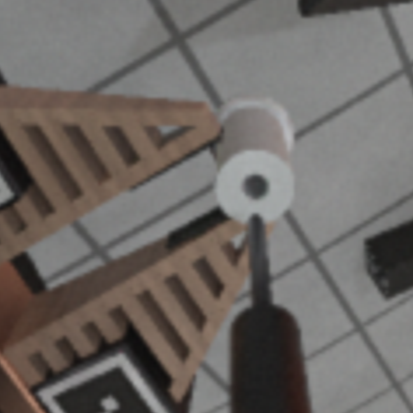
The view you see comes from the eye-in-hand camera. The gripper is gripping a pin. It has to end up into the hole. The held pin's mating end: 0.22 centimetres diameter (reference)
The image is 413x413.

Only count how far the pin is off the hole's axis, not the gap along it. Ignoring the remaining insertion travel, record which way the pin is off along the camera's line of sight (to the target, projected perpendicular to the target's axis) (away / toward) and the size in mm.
Away, 2.7 mm
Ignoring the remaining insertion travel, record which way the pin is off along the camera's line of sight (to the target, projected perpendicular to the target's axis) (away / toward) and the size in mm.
Away, 2.7 mm
